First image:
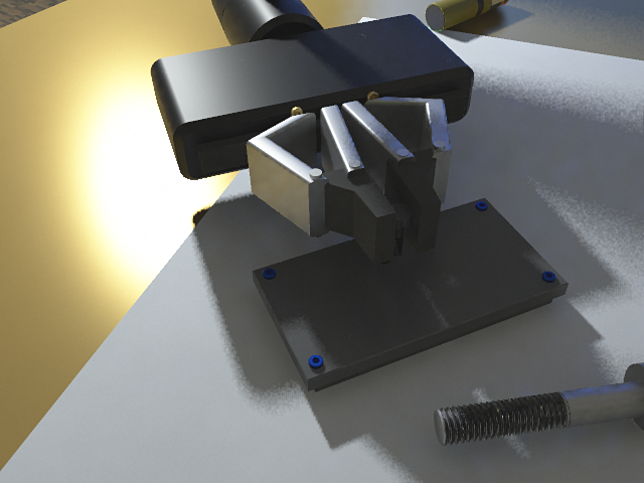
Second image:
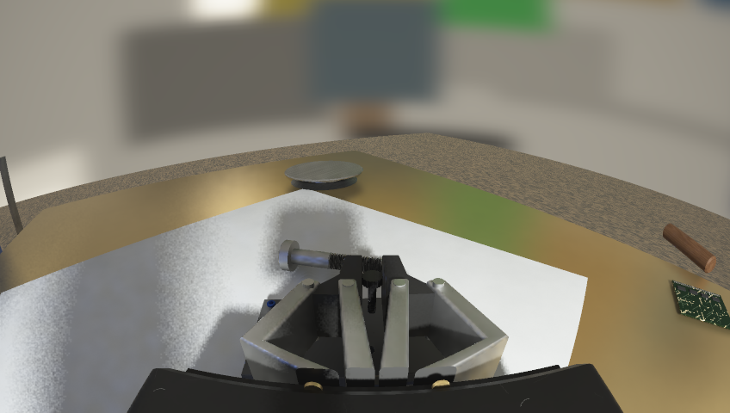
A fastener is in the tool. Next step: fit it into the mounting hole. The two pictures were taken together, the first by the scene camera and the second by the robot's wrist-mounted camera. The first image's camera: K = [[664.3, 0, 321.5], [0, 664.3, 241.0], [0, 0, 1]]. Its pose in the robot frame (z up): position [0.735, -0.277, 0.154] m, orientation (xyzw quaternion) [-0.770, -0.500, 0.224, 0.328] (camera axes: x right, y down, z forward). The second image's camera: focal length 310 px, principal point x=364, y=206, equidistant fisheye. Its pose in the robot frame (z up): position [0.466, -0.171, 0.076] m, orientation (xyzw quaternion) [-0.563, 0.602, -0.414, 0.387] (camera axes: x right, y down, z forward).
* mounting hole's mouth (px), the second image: x=369, y=349
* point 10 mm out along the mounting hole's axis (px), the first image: x=385, y=241
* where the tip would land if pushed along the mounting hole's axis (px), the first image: x=394, y=280
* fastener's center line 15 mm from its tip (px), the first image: x=398, y=224
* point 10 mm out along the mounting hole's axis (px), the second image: x=369, y=335
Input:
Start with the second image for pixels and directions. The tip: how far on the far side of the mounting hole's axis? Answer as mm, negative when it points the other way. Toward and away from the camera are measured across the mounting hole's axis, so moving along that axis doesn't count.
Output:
12.1
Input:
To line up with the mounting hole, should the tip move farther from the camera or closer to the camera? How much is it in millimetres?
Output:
12.1 mm closer
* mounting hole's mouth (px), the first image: x=384, y=259
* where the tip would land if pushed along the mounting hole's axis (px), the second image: x=371, y=332
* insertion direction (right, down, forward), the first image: [0.02, 0.73, 0.68]
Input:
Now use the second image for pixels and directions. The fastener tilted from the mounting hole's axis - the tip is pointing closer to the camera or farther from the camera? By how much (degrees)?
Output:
0°
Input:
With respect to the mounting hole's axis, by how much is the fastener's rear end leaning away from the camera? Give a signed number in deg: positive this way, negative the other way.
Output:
0
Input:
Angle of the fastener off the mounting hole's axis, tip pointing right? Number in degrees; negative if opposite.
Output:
0
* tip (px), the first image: x=396, y=253
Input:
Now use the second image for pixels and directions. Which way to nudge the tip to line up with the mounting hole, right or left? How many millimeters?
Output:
0.8 mm left
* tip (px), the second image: x=371, y=311
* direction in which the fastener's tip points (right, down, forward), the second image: [0.00, 0.93, 0.36]
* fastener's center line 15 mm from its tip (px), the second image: x=372, y=286
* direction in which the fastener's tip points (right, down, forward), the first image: [0.02, 0.73, 0.68]
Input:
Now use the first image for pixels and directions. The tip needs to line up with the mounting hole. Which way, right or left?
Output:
left
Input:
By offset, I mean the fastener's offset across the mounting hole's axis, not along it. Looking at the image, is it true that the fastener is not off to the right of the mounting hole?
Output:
No
